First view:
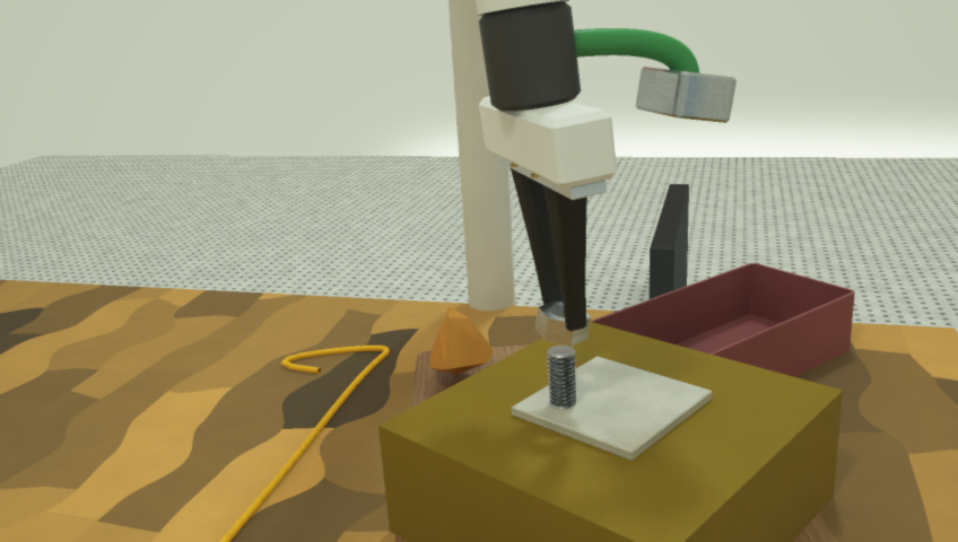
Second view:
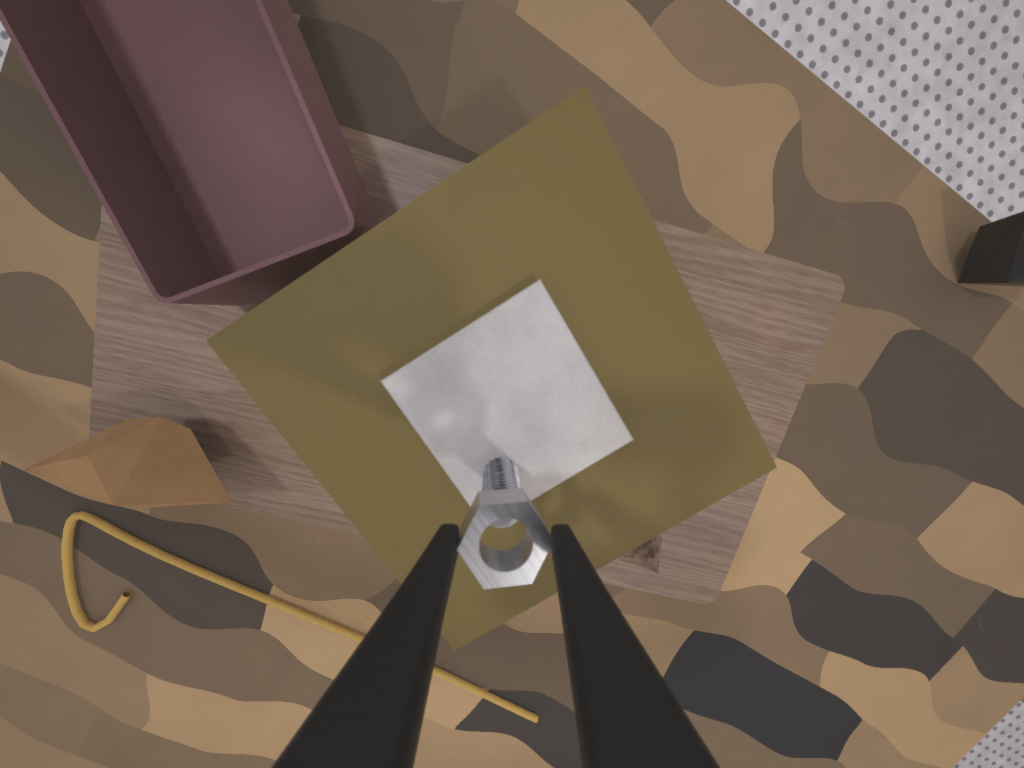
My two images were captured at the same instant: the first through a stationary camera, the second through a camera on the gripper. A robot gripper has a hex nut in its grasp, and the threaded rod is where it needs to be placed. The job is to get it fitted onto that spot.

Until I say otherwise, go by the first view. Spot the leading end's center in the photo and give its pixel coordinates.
(560, 334)
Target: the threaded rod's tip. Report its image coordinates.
(561, 350)
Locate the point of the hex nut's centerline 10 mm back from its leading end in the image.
(563, 317)
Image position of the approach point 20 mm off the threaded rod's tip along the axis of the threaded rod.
(560, 317)
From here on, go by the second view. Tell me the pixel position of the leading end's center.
(501, 526)
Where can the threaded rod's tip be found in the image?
(501, 510)
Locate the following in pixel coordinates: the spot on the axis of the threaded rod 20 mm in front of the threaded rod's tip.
(502, 544)
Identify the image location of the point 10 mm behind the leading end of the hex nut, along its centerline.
(505, 539)
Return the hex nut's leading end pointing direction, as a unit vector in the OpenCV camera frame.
[-0.12, -0.02, 0.99]
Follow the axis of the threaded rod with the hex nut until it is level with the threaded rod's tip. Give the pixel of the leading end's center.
(501, 510)
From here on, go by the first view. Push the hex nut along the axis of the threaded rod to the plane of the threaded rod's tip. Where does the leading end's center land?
(561, 350)
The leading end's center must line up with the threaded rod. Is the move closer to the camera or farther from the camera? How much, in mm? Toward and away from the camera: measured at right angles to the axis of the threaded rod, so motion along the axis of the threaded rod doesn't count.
Farther, 0.1 mm
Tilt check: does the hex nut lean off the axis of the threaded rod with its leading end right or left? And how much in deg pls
Left, 10°
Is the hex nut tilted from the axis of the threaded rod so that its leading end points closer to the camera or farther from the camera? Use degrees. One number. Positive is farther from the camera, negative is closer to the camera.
1
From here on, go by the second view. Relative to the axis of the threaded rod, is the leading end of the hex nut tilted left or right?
Left
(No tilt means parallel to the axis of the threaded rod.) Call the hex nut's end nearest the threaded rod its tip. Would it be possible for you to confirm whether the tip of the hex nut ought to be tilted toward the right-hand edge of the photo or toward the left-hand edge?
It ought to be tilted toward the right-hand edge.
